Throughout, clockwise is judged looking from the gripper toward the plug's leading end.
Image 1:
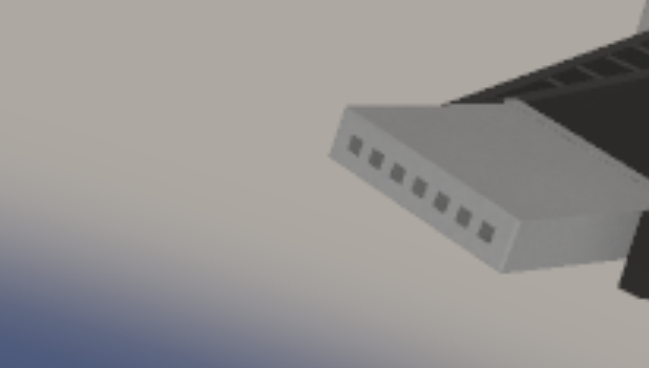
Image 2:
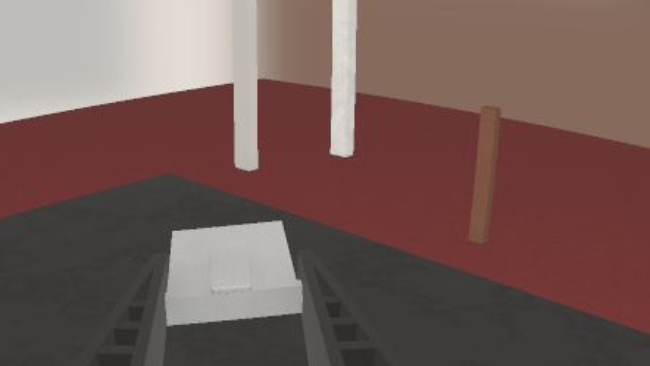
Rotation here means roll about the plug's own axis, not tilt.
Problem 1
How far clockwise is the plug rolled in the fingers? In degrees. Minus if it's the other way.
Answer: -4
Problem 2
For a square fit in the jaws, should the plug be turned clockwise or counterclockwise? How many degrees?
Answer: 4° clockwise
